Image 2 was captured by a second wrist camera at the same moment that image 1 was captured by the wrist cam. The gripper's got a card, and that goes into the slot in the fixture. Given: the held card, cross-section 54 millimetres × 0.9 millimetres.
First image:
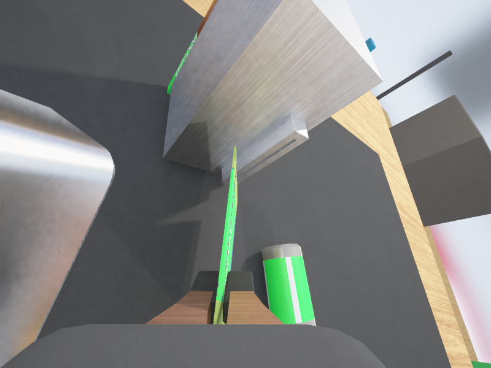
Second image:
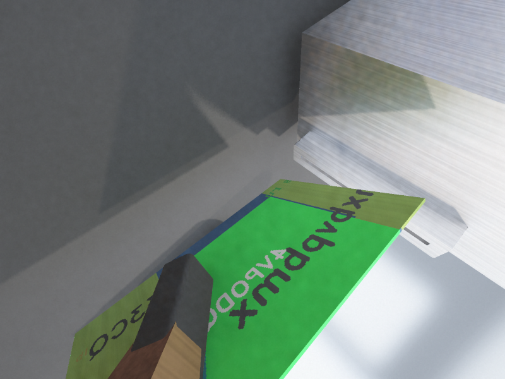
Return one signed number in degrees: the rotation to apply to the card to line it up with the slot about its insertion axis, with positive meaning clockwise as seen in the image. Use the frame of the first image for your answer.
36

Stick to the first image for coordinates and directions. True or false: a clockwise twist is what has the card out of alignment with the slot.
False

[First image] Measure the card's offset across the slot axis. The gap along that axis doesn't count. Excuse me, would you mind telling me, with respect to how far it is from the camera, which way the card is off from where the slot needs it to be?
Too near the camera

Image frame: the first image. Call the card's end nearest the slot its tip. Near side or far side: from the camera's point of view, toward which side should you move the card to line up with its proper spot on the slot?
Far side

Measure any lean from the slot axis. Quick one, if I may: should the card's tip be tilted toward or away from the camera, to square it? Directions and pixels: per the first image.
Toward

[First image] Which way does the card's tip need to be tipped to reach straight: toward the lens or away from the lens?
Toward the lens, by 6°.

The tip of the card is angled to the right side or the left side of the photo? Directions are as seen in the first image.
It is angled to the right side.

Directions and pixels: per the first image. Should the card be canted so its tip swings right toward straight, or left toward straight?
Left

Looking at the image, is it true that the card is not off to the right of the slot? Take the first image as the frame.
Yes

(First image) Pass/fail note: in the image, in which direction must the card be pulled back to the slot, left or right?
Right

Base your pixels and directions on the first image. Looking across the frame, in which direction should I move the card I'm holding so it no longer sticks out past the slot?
To the right.
